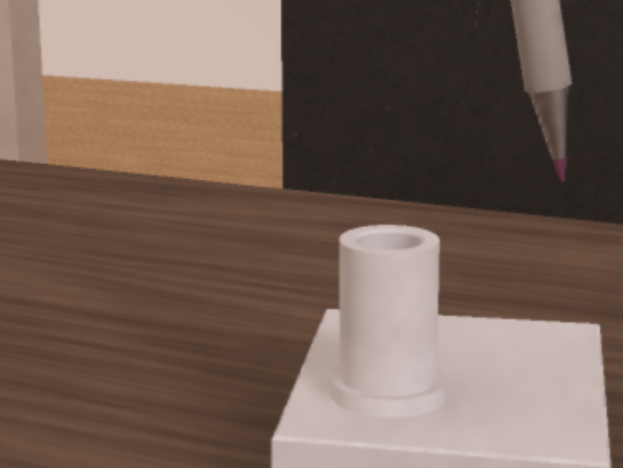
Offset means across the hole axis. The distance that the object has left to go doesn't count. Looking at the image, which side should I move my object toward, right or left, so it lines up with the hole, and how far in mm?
Left, 33.0 mm

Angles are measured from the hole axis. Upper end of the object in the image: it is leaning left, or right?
left

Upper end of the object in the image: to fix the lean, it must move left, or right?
right

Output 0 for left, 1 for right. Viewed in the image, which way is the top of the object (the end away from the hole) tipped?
0

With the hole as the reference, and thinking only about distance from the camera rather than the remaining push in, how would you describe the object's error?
Closer to the camera than the target
